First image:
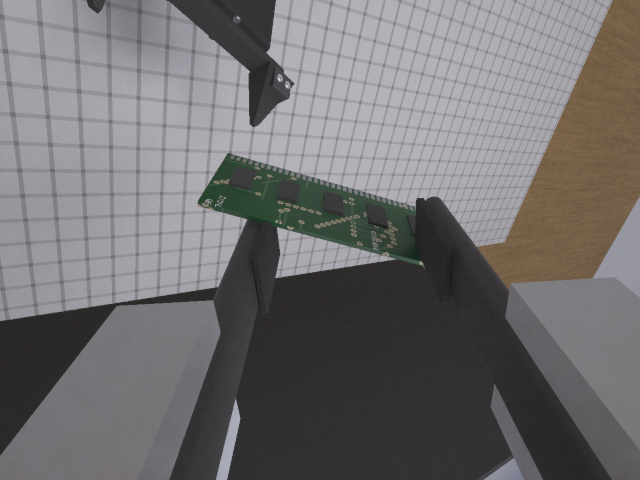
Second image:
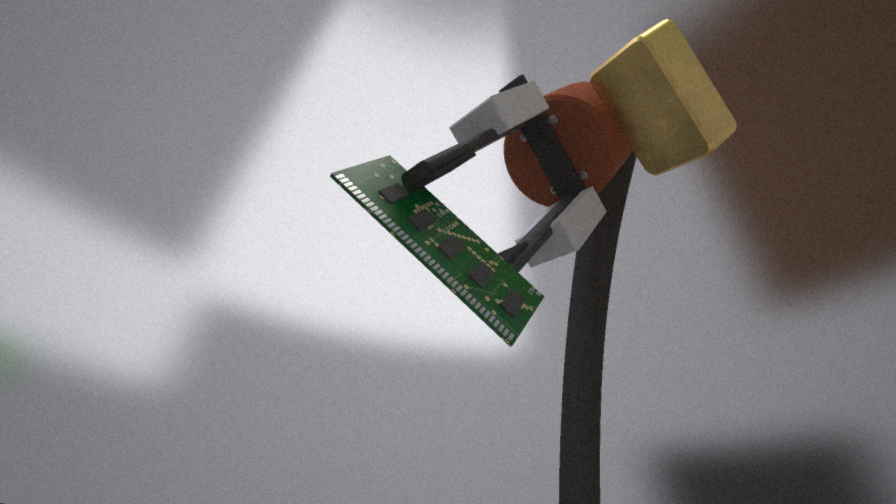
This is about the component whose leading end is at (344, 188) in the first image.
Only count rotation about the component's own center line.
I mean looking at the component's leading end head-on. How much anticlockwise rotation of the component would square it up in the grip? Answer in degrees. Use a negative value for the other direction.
-21
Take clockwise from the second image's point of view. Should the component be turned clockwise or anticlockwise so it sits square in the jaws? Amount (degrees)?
21° clockwise
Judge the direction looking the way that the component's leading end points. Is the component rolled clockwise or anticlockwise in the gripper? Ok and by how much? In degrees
21° clockwise
